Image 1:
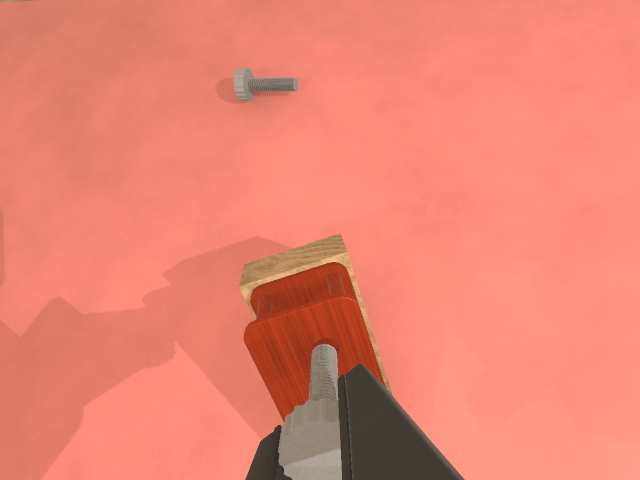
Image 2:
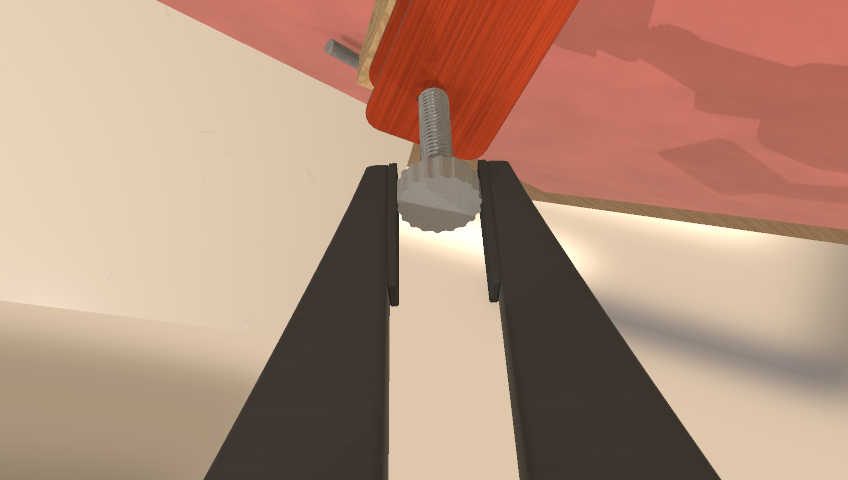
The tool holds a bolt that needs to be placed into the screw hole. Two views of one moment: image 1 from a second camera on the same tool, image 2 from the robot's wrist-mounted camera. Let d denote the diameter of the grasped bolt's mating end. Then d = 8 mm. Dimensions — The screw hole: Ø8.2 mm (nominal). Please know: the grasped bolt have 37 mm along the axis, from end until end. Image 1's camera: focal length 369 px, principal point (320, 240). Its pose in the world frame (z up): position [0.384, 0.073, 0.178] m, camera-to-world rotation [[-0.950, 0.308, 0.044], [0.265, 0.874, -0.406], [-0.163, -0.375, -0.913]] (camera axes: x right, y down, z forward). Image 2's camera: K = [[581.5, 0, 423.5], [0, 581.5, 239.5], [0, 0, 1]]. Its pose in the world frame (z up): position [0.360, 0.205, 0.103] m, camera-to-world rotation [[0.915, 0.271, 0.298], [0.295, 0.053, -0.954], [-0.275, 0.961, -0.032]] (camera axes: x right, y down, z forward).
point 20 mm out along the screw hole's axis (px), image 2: (433, 136)
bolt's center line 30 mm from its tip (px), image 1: (323, 431)
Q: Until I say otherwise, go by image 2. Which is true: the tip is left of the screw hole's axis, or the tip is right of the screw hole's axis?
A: right
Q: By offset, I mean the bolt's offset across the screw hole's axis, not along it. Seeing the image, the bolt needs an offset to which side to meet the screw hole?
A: The left
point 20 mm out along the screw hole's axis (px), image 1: (333, 399)
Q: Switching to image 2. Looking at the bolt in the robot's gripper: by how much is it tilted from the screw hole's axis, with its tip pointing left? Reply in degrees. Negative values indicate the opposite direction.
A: -0.5
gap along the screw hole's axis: 0.23 cm
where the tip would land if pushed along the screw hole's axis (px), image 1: (323, 349)
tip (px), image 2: (433, 99)
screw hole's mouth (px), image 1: (326, 349)
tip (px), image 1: (324, 354)
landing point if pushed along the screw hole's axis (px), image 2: (433, 94)
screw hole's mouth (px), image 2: (430, 93)
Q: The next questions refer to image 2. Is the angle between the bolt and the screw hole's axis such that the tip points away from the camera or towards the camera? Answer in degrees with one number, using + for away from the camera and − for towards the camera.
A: -8.2
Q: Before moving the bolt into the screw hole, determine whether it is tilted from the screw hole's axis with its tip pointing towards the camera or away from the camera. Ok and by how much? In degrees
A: towards, 8.2°
